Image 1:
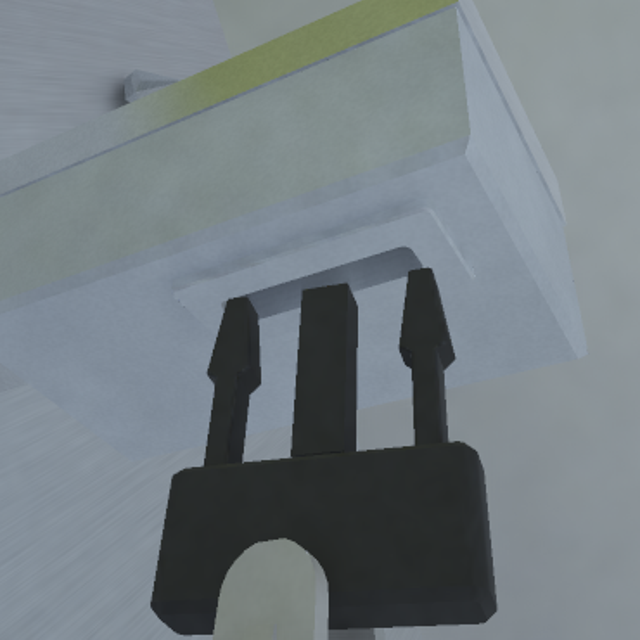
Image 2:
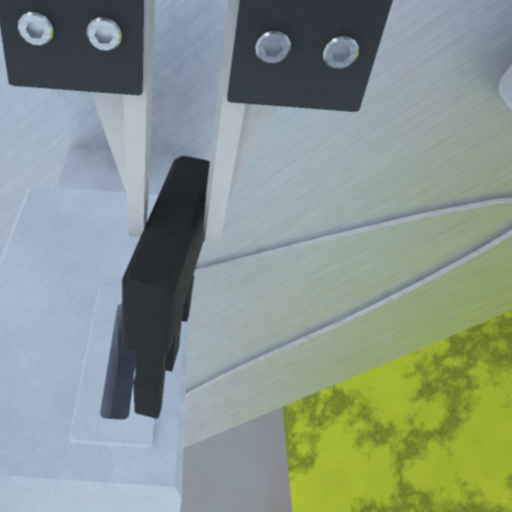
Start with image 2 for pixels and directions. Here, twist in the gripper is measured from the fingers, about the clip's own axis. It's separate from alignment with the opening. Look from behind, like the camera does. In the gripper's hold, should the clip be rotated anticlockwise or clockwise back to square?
It should be rotated anticlockwise by 11.2 degrees.

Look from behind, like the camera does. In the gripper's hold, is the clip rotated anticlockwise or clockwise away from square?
It's rotated clockwise by 11.2 degrees.

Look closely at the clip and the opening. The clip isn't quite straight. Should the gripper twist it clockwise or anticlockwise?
anticlockwise

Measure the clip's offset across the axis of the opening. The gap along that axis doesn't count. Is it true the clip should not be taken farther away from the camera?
No

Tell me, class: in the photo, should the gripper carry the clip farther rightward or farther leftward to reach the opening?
It should carry it farther leftward.

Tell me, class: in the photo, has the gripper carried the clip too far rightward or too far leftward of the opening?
It has carried it too far rightward.

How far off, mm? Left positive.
-9.0 mm
